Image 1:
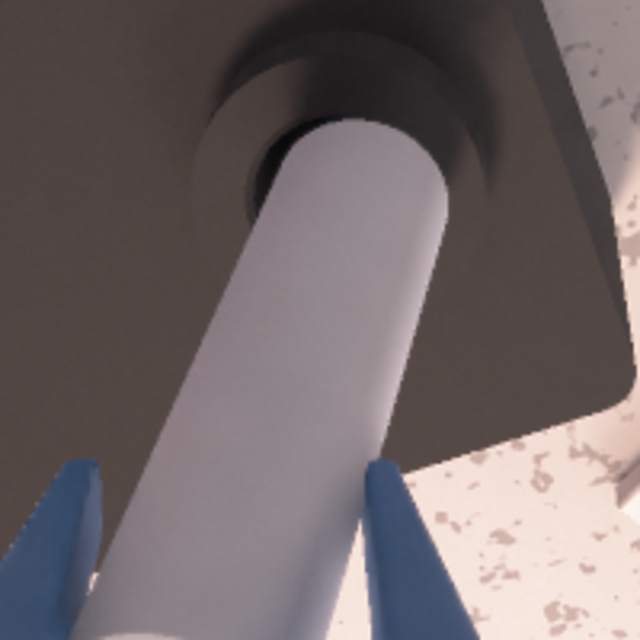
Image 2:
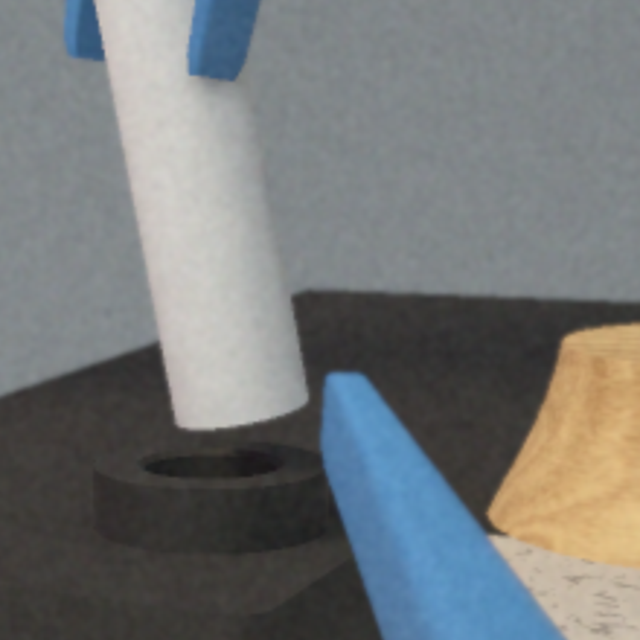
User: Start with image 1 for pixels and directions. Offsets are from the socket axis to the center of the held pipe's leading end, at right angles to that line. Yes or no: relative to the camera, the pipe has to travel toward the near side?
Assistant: No

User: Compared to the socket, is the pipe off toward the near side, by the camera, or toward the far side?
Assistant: Toward the near side, 2.7 mm.

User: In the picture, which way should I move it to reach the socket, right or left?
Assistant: left

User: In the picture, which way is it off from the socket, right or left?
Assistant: right

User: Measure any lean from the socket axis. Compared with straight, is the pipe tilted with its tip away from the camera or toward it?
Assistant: It's tilted with its tip toward the camera.

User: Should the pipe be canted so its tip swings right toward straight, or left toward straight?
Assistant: Left

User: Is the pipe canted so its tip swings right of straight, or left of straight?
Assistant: Right
